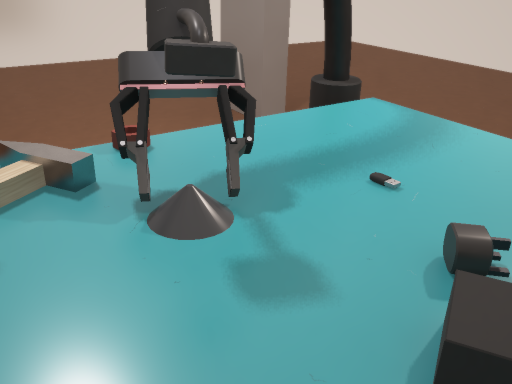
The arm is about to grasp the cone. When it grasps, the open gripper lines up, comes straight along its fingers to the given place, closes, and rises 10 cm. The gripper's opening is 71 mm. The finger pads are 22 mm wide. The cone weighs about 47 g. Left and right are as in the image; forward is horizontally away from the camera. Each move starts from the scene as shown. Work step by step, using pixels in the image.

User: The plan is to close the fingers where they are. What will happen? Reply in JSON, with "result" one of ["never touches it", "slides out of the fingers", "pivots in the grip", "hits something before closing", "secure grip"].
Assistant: Open fingertips: [150, 197] and [229, 193]
Their height above the table: 14 mm
Way in: clear.
The fingers overlap it by 4 mm from their tips.
They meet a corner or a slope.
That's too steep for friction to hold.
Answer: {"result": "slides out of the fingers"}

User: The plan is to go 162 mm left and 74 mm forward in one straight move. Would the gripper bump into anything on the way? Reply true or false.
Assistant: Path of the gripper's tip: [190, 195] to [42, 160]
Height above the table: 14 mm to 14 mm
After 58 mm, a finger hits the hammer at [85, 157].
Answer: true
